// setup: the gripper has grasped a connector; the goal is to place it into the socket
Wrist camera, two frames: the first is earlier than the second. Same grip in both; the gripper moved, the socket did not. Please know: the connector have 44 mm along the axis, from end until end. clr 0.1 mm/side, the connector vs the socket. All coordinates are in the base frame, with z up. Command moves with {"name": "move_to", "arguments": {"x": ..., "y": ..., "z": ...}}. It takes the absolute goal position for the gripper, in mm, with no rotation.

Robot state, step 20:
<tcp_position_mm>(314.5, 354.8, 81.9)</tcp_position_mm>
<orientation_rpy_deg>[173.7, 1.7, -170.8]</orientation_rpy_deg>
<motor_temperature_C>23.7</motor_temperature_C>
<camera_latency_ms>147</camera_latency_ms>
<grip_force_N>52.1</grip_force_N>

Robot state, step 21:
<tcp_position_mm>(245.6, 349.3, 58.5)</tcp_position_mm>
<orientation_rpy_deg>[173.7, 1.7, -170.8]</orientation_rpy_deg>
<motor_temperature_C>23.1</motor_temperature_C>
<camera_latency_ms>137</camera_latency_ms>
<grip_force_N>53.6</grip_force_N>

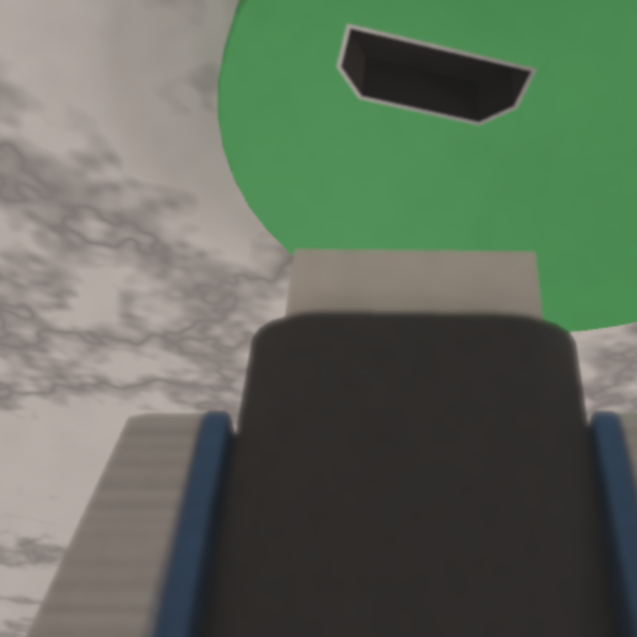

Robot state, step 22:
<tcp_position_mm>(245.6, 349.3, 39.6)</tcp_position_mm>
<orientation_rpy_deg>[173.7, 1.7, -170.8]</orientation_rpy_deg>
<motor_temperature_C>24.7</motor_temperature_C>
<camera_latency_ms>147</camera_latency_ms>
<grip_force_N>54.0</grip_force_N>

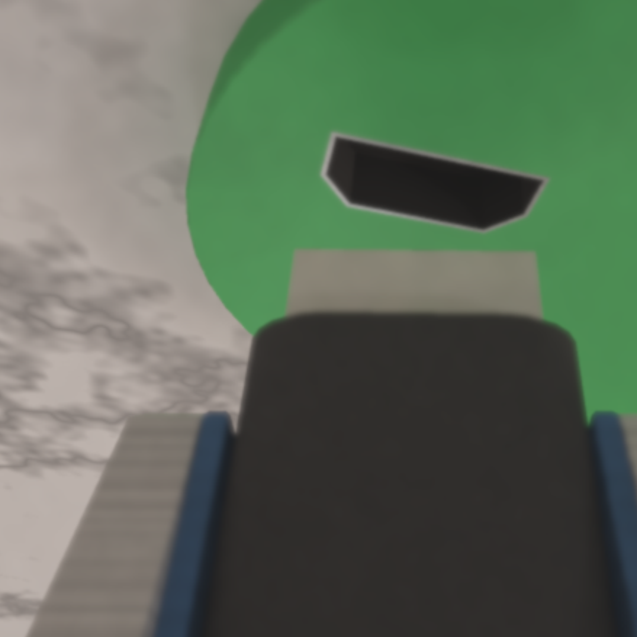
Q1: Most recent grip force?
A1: 54.0 N
